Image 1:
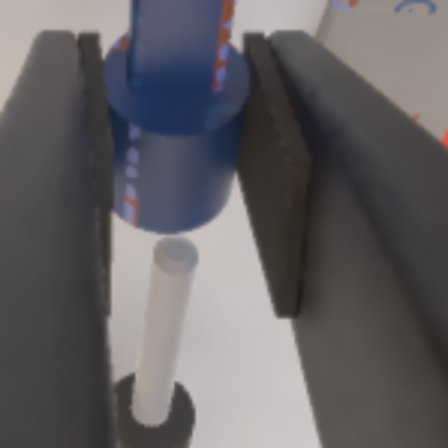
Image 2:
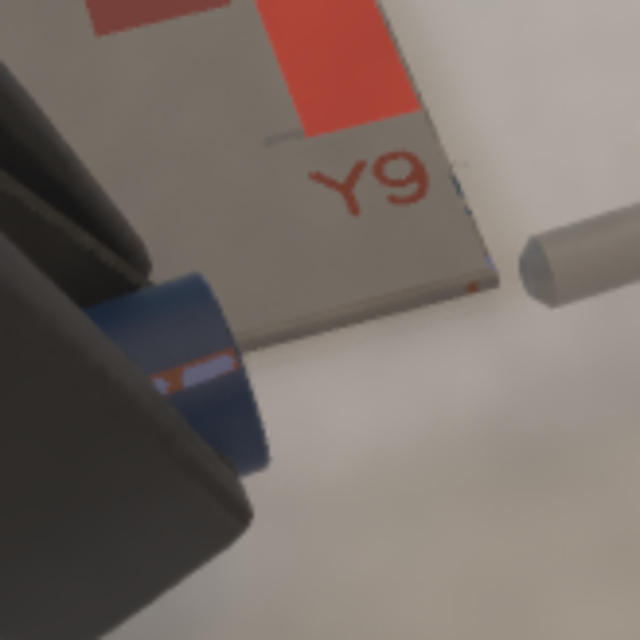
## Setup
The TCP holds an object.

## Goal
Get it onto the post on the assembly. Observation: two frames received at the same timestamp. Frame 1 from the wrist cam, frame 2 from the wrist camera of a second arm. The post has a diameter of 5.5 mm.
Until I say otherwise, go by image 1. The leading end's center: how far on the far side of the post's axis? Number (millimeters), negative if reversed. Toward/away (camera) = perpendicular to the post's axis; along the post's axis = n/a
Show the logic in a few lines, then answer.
Image 1: leading end at (165,178), post at (176,250)
Image 2: leading end at (234,369), post at (525,277)
Let g be the gap along the axis, d the offset away from image 1's camera, and s the offset to the right in image 1
s ≈ -2.5 mm
In image 1 it looks 7.2 mm out along the axis: 0.5 g + 0.87 d + 0.01 s = 7.2
In image 2 it looks 20.5 mm out along the axis: 0.97 g + 0.21 d + 0.12 s = 20.5
Solving: g = 22.4 mm, d = -4.6 mm
Final answer: -4.6
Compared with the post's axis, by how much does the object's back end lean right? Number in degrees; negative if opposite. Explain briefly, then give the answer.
Leading end at (165,178)
20 mm back along its center line: (176,59)
If it were straight, that would be at (181,64)
The difference has a component of 5.4 px left
At about 10.66 px/mm, that's 5.4 / 10.66 = 0.5 mm
Its back end leans asin(0.5 / 20) = 1° that way, so its leading end points right
Final answer: -1
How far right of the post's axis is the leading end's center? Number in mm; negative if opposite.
-2.5
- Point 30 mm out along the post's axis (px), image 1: (200,105)
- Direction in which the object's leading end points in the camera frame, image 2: [0.93, -0.34, 0.15]
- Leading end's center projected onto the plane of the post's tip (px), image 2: (542,271)
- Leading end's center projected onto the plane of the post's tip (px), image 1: (150,280)
